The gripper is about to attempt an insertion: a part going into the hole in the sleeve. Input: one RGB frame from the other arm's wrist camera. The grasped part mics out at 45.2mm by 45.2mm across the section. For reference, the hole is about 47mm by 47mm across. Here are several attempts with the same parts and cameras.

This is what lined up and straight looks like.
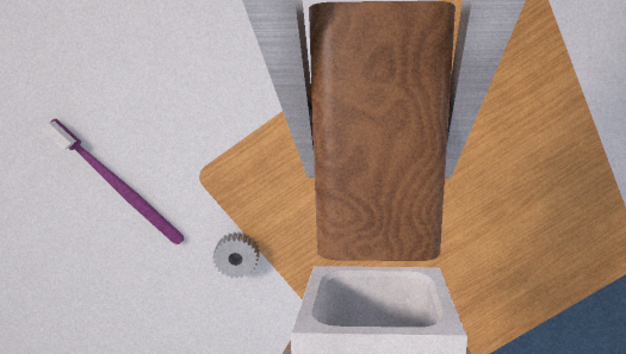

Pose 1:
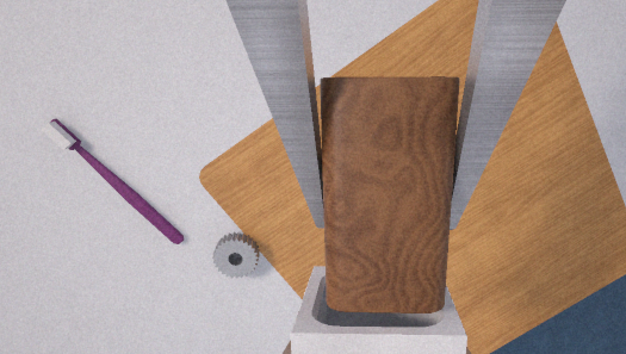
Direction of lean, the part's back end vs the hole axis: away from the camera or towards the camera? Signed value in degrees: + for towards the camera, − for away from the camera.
0
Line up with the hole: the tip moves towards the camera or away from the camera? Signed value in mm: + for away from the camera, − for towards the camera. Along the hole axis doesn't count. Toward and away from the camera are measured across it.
-0.3
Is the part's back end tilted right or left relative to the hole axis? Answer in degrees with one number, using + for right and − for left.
0
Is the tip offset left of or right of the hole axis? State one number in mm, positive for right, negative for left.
+2.9
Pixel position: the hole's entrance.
[377, 294]

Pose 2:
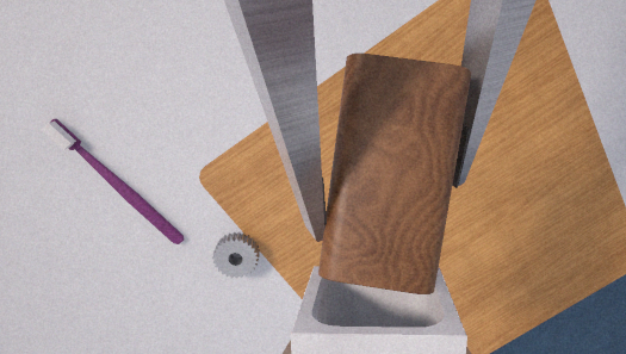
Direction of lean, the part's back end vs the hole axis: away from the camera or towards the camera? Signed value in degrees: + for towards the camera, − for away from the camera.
-10
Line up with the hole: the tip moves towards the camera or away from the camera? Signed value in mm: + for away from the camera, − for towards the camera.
-2.9
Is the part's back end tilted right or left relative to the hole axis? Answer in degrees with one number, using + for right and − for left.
+8
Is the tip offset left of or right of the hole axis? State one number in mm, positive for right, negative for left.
-0.3
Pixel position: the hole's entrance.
[377, 294]

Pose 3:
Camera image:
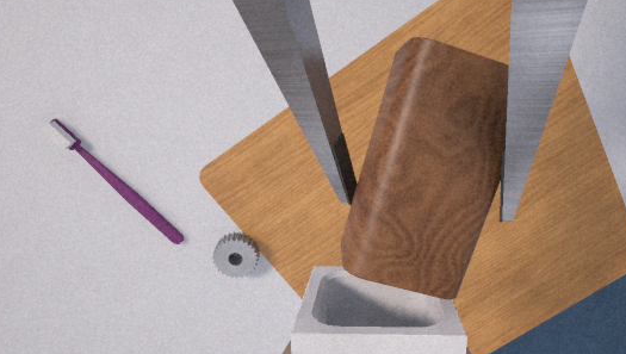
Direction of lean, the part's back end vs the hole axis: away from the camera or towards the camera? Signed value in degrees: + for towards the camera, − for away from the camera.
-4
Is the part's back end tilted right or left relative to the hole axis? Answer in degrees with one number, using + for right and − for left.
+16
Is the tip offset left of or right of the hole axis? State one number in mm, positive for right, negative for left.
+6.8
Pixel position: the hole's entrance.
[377, 294]

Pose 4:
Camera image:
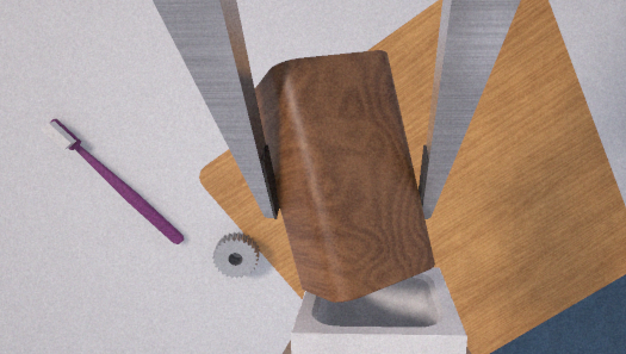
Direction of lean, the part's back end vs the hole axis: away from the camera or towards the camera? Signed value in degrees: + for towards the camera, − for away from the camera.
-9
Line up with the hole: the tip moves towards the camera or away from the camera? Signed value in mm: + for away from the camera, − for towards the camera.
+2.7
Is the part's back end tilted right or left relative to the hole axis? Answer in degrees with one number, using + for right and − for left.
-14
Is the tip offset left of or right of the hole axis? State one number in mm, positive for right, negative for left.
-4.7
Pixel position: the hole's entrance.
[377, 294]

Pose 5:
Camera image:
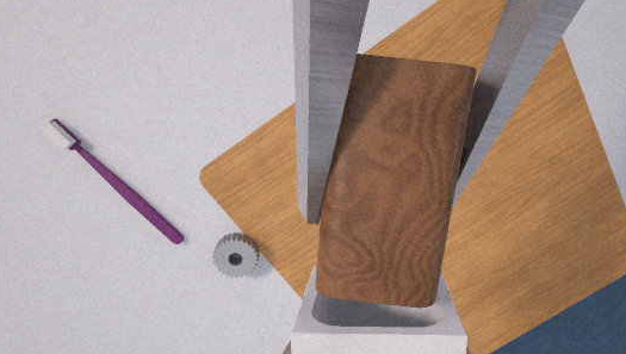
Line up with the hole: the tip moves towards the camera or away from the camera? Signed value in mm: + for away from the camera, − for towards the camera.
+2.6
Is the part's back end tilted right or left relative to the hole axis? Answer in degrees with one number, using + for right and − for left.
+6
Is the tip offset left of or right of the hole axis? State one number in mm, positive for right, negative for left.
-1.0
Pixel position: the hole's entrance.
[377, 294]

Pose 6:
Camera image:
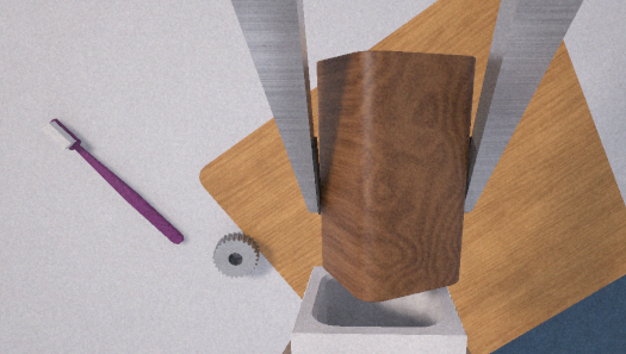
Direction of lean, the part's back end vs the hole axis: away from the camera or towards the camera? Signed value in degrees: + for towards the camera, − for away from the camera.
-1
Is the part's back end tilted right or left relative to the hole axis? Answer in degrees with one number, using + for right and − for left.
0
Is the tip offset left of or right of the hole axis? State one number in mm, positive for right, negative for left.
+4.4
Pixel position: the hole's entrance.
[377, 294]

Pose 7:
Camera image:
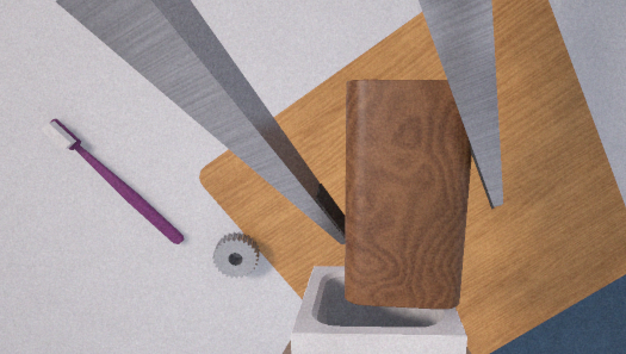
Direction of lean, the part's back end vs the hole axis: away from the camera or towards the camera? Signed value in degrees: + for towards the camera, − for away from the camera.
-3
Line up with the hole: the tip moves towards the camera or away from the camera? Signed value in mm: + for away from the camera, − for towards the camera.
-5.6
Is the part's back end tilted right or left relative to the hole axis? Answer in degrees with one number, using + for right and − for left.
+1
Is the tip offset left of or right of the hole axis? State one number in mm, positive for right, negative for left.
+10.0
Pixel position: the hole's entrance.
[377, 294]
